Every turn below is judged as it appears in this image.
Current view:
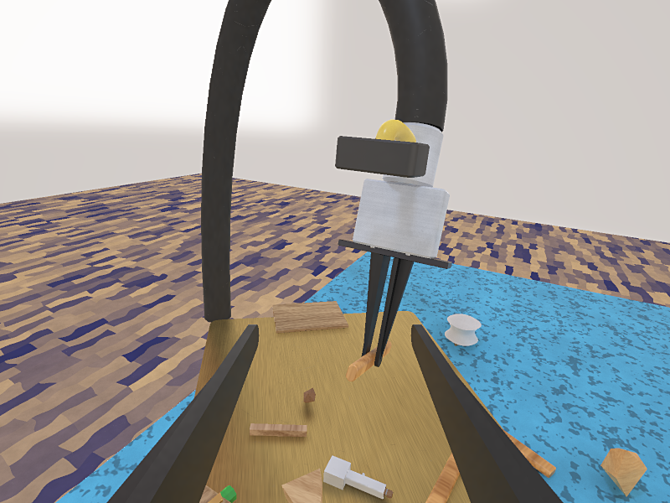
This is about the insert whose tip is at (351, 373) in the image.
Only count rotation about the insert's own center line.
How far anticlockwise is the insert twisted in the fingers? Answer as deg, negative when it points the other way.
-7.8

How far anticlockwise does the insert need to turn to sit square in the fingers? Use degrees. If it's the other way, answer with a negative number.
7.8

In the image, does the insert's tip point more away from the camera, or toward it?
toward
